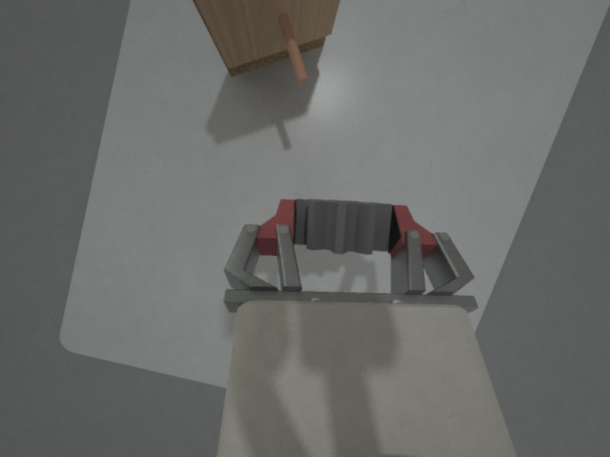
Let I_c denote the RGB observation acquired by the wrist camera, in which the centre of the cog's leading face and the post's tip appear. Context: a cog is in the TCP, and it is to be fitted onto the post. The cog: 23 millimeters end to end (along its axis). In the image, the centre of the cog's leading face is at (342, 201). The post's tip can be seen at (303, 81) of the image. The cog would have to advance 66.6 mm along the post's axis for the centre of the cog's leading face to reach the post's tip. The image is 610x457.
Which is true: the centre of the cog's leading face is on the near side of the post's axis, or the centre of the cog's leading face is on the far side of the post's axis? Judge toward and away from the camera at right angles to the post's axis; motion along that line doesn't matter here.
Near side

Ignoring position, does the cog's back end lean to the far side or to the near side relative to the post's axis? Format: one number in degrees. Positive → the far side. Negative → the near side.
-4

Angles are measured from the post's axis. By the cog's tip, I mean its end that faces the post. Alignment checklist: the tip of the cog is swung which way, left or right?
right

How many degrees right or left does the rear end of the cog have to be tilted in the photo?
21° right.
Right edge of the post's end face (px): (308, 79)
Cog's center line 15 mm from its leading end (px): (340, 228)
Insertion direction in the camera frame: [-0.32, -0.93, -0.15]
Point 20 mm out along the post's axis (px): (315, 119)
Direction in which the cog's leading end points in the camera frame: [0.05, -0.99, -0.14]
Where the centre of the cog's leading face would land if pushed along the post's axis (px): (303, 77)
